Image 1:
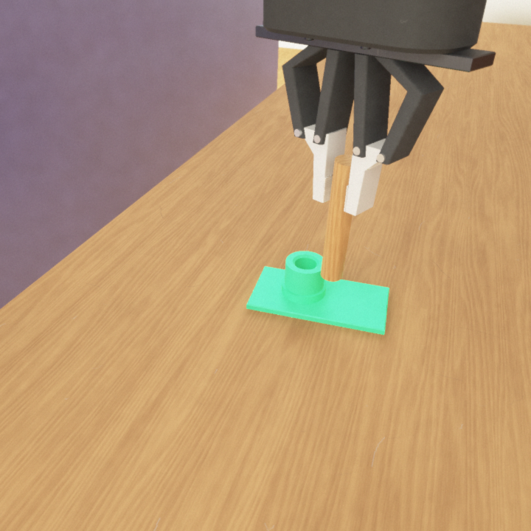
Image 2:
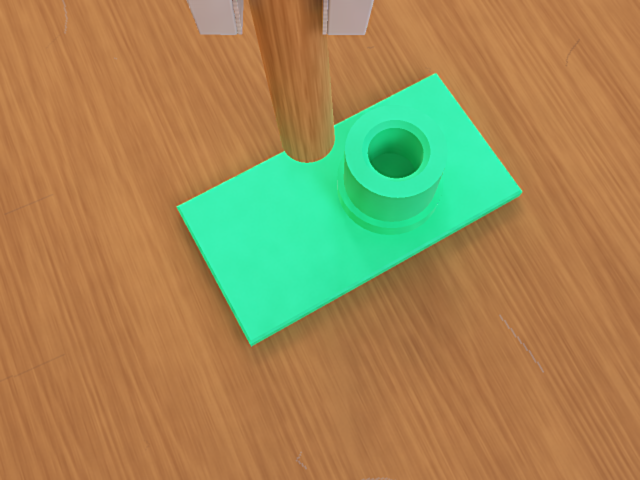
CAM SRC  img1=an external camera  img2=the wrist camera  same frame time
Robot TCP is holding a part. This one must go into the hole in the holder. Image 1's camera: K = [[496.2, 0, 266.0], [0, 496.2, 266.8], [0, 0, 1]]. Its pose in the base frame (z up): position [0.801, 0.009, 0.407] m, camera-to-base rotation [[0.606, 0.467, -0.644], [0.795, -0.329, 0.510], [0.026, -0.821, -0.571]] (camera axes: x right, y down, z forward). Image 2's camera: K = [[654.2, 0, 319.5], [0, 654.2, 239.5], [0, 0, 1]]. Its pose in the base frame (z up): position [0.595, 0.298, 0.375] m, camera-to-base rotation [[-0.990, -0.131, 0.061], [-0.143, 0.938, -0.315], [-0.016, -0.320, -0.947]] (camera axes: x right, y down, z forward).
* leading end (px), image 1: (331, 274)
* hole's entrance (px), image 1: (305, 261)
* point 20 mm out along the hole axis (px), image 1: (307, 238)
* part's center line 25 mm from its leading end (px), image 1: (335, 244)
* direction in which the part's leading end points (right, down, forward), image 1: [-0.03, 0.79, 0.62]
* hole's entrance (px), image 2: (396, 150)
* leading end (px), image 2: (308, 138)
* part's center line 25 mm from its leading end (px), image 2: (300, 87)
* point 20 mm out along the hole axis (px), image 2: (403, 114)
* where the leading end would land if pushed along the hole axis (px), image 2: (308, 143)
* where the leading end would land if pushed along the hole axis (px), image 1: (331, 277)

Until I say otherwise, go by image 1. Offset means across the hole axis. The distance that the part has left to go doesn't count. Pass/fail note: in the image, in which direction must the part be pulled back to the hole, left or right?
Left

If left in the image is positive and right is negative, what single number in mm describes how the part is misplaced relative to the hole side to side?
-18.6 mm

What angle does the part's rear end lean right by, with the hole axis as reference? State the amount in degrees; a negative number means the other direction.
1

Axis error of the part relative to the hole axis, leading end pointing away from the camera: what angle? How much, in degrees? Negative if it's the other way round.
3

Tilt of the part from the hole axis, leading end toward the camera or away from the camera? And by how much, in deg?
3 deg away

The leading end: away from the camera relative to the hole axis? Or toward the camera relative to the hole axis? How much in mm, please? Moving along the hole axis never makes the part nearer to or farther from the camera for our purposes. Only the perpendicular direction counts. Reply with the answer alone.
16.4 mm toward

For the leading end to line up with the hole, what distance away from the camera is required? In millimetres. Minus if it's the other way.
16.4

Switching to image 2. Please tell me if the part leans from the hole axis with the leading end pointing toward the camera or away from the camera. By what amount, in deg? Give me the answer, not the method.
2 deg toward

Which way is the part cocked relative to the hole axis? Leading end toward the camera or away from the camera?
toward
